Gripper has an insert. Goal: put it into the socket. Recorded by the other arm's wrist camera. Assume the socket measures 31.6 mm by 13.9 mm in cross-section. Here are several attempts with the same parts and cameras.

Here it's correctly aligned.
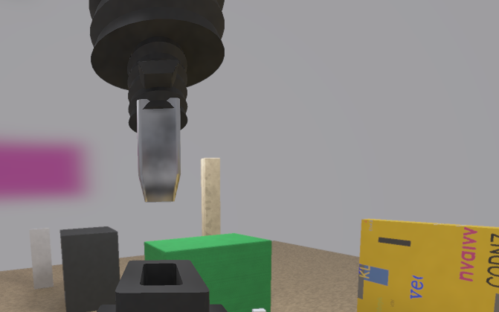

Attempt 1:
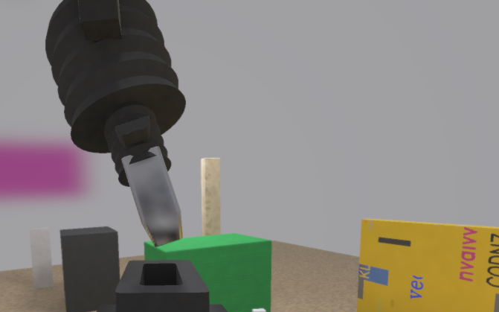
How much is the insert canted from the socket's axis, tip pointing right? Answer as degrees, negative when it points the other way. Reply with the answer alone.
17
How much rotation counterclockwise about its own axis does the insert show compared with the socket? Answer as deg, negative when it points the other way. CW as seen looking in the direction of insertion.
1
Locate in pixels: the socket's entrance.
(160, 272)

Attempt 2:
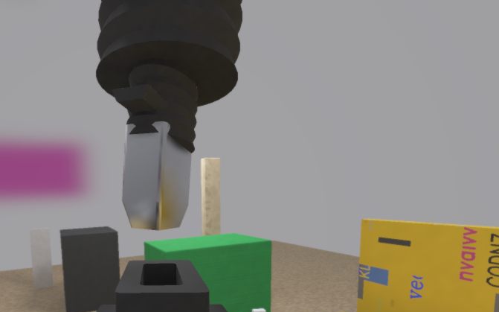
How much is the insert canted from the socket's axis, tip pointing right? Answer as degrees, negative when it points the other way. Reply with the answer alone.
-4
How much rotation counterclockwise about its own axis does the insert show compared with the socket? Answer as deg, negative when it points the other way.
-22
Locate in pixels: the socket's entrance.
(160, 272)

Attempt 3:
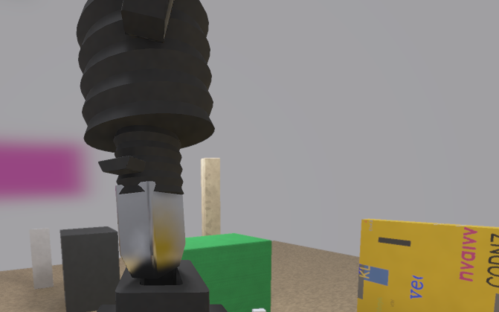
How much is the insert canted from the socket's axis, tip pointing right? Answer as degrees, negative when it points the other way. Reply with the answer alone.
3
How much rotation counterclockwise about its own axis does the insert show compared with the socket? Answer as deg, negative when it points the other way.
-25
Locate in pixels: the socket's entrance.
(160, 272)

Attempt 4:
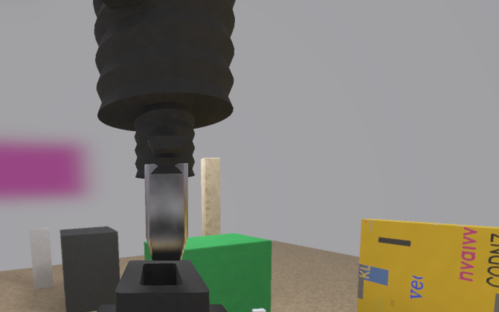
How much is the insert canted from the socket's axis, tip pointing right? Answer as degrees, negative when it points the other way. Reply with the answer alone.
0
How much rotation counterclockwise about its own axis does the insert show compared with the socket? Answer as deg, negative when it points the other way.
0
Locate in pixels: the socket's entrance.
(160, 272)

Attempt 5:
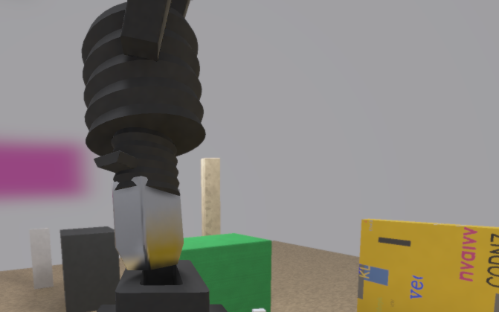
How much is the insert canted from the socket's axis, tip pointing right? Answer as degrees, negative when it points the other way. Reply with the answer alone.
3
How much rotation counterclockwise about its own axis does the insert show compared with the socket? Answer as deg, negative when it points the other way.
-30
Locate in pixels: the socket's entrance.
(160, 272)

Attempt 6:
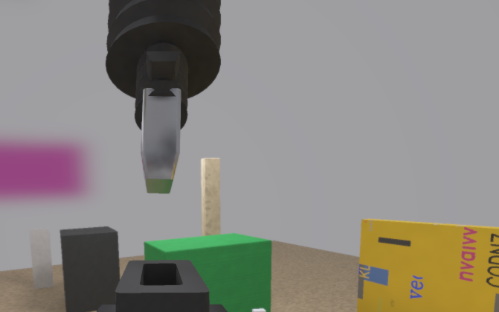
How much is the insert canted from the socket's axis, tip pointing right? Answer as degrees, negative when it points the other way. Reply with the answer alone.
-3
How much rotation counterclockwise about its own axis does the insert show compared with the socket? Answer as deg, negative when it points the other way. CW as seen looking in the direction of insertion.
0
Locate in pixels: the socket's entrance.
(160, 272)
